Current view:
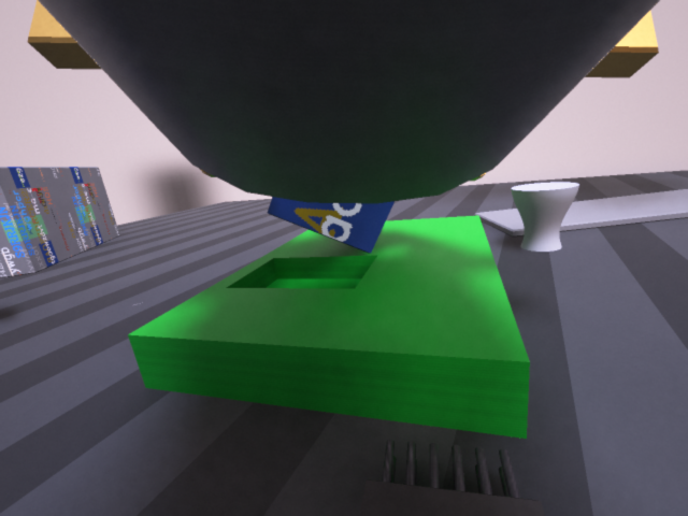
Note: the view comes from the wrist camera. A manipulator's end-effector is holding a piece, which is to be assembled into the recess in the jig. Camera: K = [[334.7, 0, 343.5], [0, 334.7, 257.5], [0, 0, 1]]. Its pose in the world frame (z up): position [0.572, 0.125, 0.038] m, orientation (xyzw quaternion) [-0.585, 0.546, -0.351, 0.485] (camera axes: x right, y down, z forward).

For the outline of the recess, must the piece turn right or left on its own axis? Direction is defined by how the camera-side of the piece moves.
left
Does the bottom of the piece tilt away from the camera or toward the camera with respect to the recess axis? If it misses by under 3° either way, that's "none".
away
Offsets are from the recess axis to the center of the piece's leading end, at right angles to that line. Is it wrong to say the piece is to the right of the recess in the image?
No
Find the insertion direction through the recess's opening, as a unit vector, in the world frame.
[0.00, 0.00, -1.00]
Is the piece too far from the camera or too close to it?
Too far from the camera, by 18.3 mm.
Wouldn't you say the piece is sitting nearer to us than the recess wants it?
No
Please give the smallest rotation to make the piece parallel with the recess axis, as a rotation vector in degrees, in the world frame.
[-29, 0, 0]
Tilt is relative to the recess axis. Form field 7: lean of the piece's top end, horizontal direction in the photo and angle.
Right, 28.1°
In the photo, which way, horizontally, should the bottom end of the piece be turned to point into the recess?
Right
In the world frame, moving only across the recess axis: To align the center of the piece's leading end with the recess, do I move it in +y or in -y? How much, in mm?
1.0 mm +y
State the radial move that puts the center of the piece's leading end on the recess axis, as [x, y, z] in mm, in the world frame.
[-19.3, 1.0, 0.0]
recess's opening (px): [306, 270]
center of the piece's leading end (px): [322, 224]
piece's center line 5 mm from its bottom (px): [328, 209]
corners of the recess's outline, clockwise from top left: [225, 287], [273, 258], [377, 255], [354, 288]
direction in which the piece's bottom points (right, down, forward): [-0.38, 0.87, 0.33]
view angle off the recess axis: 72.4°
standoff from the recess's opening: 8.0 mm
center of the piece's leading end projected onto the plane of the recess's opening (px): [326, 249]
